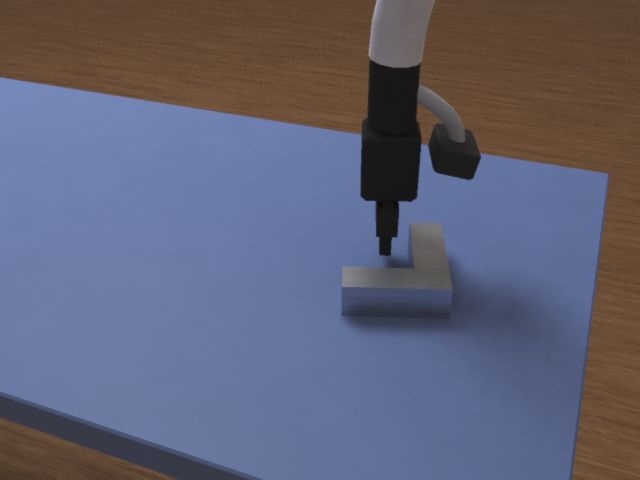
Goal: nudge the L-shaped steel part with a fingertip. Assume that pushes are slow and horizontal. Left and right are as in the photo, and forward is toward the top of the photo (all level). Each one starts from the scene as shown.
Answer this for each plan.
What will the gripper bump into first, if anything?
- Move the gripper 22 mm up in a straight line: Nothing
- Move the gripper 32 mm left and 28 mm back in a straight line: Nothing
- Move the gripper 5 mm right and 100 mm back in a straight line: The L-shaped steel part
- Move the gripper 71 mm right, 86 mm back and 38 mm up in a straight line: The L-shaped steel part
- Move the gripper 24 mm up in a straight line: Nothing
